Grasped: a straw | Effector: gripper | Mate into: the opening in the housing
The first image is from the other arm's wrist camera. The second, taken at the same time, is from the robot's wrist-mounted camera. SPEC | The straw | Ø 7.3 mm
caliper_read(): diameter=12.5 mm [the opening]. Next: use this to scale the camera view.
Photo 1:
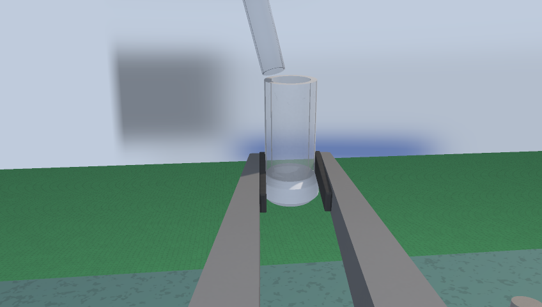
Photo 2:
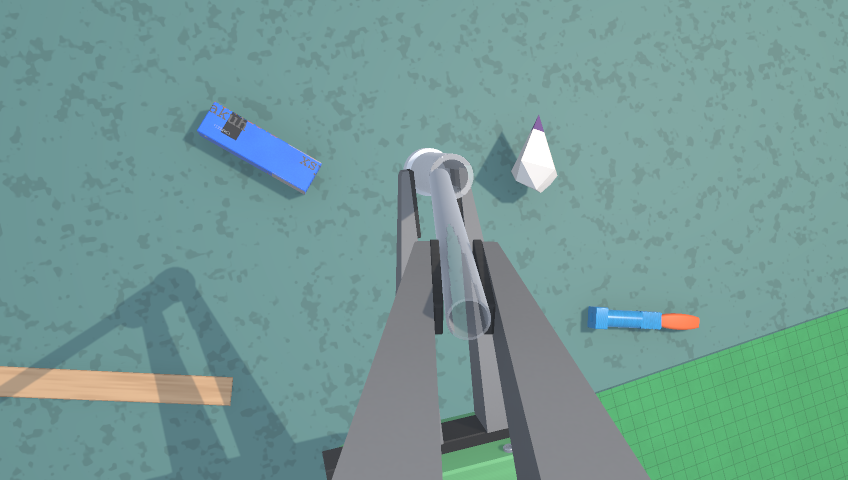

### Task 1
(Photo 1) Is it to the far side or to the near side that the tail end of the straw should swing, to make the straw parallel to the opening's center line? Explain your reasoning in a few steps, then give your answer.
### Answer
If it were straight, the straw would be seen about 81° from end-on
It's seen about 76° from end-on
Its tail end leans 81 - 76 = 5° to the near side, so its tip points to the far side
So: Far side

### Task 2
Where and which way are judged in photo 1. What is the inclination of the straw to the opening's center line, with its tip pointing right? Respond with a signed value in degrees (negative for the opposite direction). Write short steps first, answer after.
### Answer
Tip at [273, 71]
10 mm back along its center line: [265, 39]
If it were straight, that would be at [273, 37]
The difference has a component of 7.8 px left
At about 3.36 px/mm, that's 7.8 / 3.36 = 2.3 mm
Its tail end leans asin(2.3 / 10) = 13° that way, so its tip points right
So: 13

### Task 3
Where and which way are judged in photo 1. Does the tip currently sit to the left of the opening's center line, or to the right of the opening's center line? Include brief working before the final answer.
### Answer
Tip at [273, 71], opening at [290, 79]
Gap along the axis ≈ 2.5 mm
Pushed straight in, it lands at [273, 79]
Its miss has a component of 16.9 px left
Scale that way ≈ 3.24 px/mm
Offset = 16.9 / 3.24 = 5.2 mm
So: Left

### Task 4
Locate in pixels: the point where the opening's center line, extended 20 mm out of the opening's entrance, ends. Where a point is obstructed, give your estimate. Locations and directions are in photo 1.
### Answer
[291, 11]

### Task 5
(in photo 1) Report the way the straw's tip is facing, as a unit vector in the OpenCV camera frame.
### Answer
[0.24, 0.87, 0.43]

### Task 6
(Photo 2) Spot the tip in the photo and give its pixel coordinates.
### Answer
[439, 178]

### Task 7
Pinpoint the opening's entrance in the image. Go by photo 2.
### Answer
[451, 176]

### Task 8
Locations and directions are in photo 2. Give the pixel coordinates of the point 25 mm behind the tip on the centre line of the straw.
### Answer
[442, 192]

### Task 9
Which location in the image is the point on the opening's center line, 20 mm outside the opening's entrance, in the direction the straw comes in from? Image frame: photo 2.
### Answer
[468, 180]

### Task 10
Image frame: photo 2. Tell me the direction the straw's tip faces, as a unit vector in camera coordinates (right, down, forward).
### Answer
[-0.01, -0.27, 0.96]

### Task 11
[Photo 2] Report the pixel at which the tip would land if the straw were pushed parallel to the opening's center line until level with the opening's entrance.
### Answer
[437, 178]
